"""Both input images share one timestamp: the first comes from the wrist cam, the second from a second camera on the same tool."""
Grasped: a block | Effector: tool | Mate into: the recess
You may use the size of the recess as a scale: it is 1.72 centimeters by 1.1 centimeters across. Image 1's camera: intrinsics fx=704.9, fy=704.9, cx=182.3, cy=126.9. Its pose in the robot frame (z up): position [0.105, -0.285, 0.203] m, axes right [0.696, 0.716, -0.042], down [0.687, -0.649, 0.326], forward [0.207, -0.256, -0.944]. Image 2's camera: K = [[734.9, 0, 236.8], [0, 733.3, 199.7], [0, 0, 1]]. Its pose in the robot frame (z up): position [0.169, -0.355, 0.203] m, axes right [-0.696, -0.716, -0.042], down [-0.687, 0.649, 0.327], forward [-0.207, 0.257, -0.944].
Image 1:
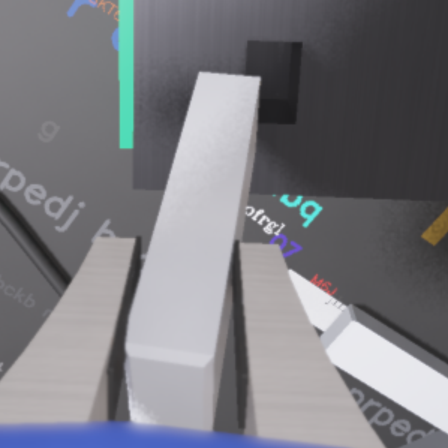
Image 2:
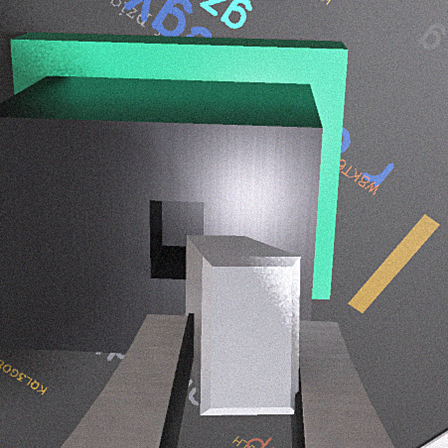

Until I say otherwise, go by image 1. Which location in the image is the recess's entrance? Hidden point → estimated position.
(272, 83)
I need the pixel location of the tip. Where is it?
(229, 110)
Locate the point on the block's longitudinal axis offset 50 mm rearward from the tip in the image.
(177, 352)
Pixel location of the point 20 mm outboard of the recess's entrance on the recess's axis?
(280, 113)
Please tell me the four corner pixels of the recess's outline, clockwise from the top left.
(247, 40), (302, 42), (296, 124), (242, 122)
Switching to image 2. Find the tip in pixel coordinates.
(214, 281)
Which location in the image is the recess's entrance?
(176, 241)
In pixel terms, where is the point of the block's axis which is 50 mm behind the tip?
(245, 327)
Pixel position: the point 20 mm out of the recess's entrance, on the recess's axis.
(163, 283)
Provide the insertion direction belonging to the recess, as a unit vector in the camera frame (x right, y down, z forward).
[0.04, -0.33, 0.94]
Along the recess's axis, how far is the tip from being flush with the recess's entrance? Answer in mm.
18.6 mm
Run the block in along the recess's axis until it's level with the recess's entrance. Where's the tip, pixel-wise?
(221, 242)
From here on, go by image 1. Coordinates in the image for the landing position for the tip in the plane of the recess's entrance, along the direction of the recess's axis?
(227, 82)
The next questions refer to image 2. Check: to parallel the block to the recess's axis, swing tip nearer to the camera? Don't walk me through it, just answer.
Yes
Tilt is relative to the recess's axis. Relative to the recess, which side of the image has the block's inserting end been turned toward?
Left
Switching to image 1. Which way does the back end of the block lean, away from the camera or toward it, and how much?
Away from the camera, 17.7 degrees.
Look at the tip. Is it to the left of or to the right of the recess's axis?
Left
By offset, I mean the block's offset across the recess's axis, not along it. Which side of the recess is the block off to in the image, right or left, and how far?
Left, 8.9 mm
